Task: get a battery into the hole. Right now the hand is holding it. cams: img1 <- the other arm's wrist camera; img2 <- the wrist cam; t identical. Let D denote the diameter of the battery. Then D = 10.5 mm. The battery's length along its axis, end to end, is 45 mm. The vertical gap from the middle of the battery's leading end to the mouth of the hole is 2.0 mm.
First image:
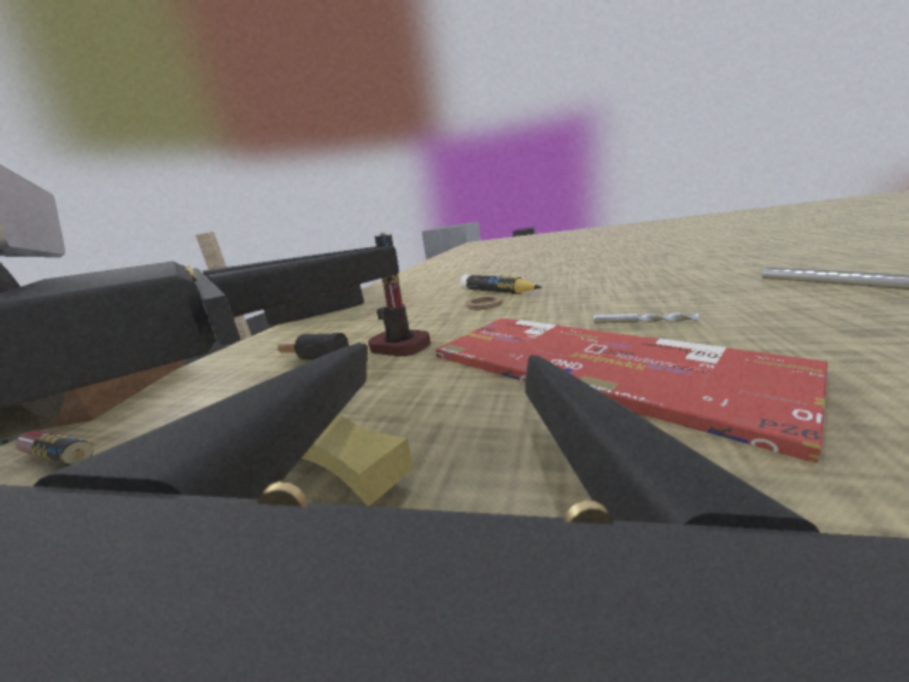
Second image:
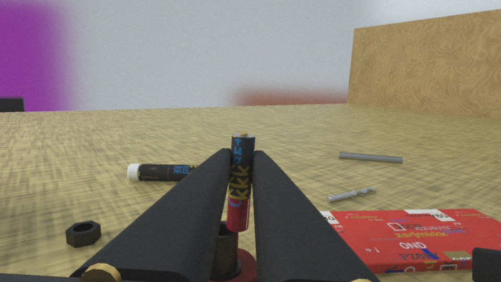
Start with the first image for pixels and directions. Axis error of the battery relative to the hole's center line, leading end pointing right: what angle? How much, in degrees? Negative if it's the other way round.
-1.7
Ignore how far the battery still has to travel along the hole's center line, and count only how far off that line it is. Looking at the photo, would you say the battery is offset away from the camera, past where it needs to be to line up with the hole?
No
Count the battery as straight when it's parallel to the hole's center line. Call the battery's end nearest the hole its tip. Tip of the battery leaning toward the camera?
No
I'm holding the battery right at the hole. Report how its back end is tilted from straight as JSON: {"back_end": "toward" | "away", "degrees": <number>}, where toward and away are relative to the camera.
{"back_end": "toward", "degrees": 1.6}
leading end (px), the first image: [395, 306]
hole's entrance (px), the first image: [392, 307]
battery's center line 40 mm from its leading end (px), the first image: [384, 241]
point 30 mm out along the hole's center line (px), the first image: [383, 261]
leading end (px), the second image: [237, 227]
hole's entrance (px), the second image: [221, 228]
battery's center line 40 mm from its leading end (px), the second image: [243, 144]
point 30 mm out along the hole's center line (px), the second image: [222, 168]
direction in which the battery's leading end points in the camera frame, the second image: [-0.07, 0.98, 0.19]
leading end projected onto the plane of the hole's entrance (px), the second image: [237, 231]
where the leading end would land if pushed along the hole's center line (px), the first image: [395, 309]
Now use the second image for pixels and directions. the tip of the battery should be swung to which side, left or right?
right
